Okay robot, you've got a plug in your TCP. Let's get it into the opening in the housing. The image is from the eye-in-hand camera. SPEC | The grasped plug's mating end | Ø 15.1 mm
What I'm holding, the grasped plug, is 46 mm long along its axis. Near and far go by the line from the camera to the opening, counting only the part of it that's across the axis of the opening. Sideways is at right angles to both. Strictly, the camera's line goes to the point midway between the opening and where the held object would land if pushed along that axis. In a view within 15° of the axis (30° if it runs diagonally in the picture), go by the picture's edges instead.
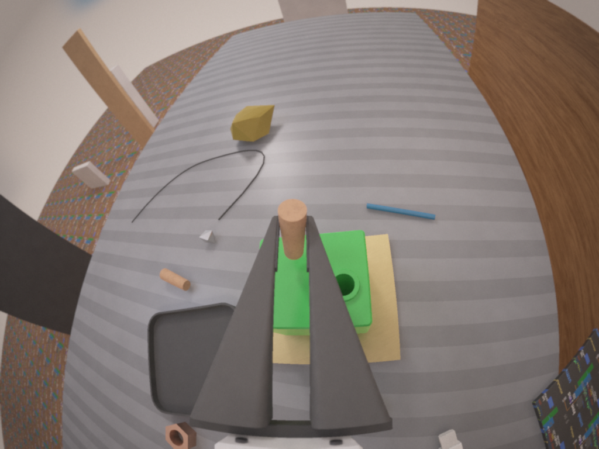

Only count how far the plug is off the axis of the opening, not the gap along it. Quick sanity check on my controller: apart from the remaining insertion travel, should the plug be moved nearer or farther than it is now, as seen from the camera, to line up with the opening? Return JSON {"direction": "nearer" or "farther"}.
{"direction": "nearer"}

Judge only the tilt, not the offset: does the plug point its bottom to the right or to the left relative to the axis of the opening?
left

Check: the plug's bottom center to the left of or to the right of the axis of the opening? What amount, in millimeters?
left, 19.7 mm

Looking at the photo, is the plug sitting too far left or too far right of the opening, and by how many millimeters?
Too far left, 19.7 mm

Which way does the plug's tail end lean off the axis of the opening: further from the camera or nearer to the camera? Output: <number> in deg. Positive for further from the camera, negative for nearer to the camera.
+1.1

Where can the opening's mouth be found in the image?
(343, 284)

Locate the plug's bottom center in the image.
(293, 251)

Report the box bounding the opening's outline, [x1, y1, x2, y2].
[331, 273, 354, 295]

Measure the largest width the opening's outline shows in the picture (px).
23 px

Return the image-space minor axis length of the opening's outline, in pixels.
22 px

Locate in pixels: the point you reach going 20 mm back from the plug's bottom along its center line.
(293, 235)

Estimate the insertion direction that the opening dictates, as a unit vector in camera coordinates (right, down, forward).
[0.23, 0.47, 0.85]

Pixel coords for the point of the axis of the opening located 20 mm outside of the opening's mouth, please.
(341, 276)

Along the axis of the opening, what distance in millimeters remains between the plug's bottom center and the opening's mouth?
Unclear at this size: roughly 0 to 15 mm. A closer look would settle it.
